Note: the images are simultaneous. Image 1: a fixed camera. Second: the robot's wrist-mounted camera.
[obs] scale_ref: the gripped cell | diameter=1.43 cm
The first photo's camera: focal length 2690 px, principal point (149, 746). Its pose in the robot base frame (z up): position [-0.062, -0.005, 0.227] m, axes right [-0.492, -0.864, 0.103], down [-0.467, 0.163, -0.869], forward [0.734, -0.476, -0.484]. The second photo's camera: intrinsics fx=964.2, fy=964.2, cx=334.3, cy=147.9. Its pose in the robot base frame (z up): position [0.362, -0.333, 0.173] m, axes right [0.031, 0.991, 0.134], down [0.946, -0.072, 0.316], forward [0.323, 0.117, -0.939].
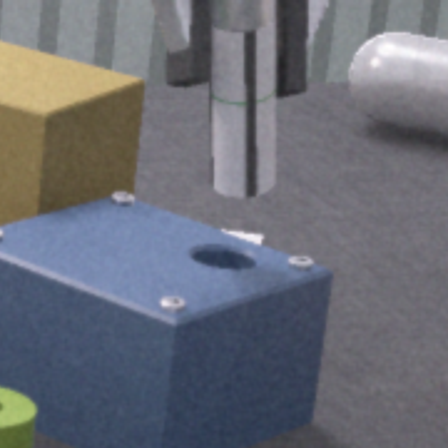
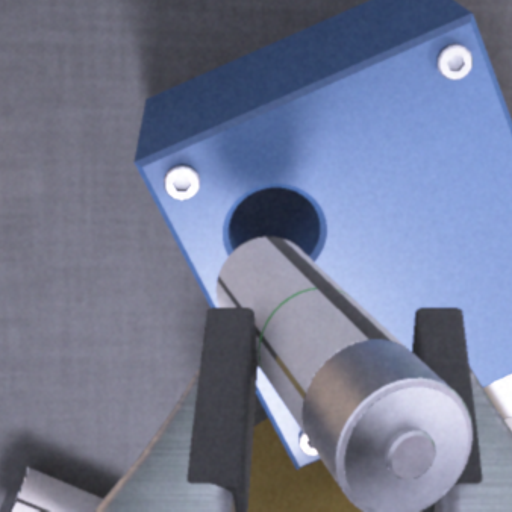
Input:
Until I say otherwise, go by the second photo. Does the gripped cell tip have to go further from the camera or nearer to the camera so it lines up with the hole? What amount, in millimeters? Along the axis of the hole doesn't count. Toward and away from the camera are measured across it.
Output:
0 mm
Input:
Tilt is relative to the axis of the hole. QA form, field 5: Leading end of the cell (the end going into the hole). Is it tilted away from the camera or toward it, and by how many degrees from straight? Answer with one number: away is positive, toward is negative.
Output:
5°
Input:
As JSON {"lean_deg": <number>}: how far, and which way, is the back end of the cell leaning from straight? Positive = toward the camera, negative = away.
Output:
{"lean_deg": 5}
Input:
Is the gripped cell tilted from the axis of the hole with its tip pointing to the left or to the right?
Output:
Left
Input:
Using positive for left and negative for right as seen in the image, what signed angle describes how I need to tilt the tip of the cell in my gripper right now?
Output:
-13°
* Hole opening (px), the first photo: (224, 256)
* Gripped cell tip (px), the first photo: (242, 183)
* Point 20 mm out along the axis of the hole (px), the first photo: (235, 170)
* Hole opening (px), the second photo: (275, 232)
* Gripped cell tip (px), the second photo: (264, 284)
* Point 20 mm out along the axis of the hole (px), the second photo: (286, 289)
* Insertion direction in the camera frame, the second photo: [-0.13, -0.32, 0.94]
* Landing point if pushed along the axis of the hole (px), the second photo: (257, 237)
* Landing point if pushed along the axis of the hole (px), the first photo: (234, 254)
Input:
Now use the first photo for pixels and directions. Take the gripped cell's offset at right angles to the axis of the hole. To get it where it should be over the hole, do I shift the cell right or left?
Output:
left
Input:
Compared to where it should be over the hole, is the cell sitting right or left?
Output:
right
